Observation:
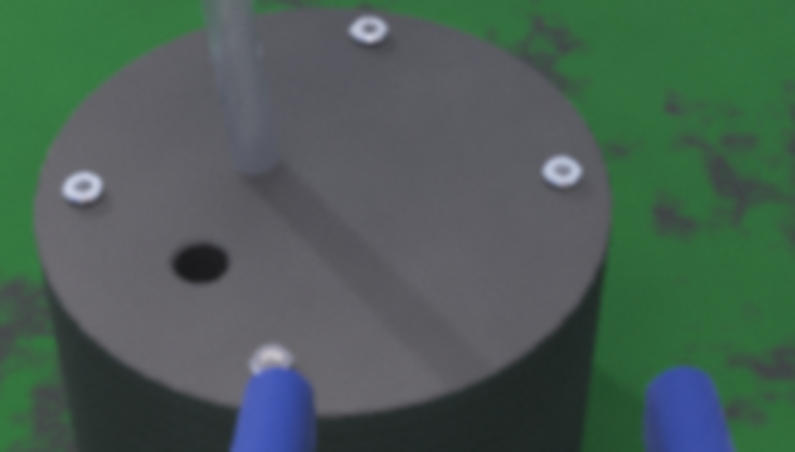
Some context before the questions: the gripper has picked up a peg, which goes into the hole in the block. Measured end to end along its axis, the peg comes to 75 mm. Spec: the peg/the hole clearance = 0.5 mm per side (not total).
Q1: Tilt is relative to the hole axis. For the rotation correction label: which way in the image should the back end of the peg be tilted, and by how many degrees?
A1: Right, 5°
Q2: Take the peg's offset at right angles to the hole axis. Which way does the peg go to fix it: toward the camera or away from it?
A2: Toward the camera, 20 mm.
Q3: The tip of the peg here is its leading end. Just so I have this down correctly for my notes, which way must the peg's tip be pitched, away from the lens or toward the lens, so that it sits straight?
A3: Toward
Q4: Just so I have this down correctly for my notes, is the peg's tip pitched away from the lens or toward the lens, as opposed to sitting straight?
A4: Away
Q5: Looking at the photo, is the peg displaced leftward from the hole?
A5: No
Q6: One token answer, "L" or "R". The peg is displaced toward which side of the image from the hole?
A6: R
